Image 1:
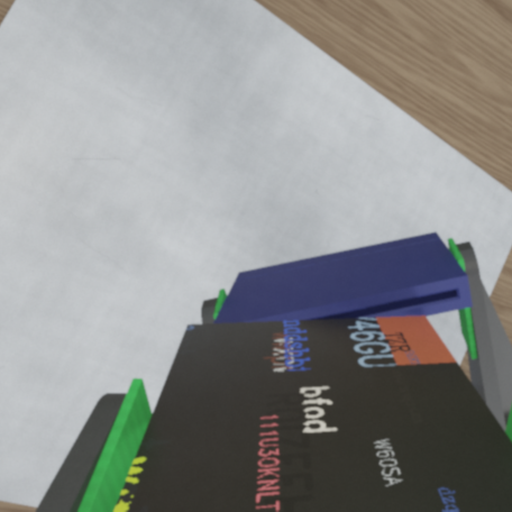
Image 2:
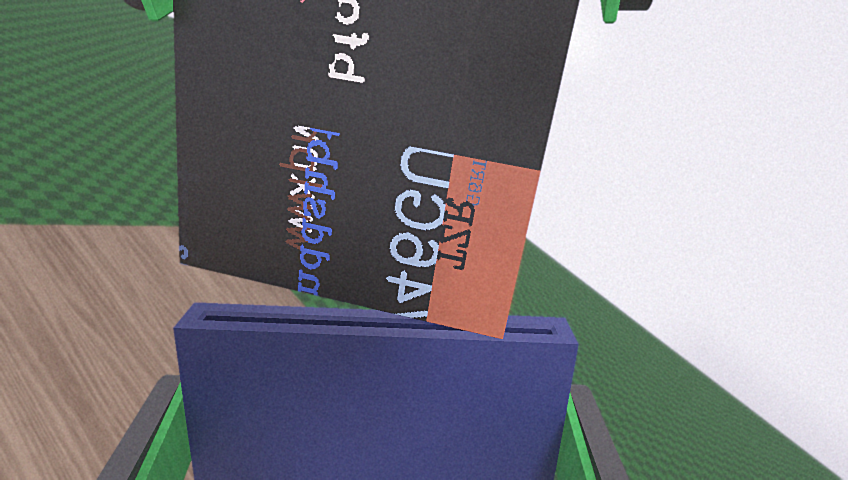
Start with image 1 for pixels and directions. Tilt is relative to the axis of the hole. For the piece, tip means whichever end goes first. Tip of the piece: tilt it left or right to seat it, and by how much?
Right by 5.1°
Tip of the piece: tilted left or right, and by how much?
Left by 5.1°
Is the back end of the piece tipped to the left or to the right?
right
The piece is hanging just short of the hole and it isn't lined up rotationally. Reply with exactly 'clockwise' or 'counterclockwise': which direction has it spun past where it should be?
clockwise
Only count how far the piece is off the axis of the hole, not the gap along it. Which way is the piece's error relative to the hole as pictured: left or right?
Left
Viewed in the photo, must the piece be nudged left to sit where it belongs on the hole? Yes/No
No
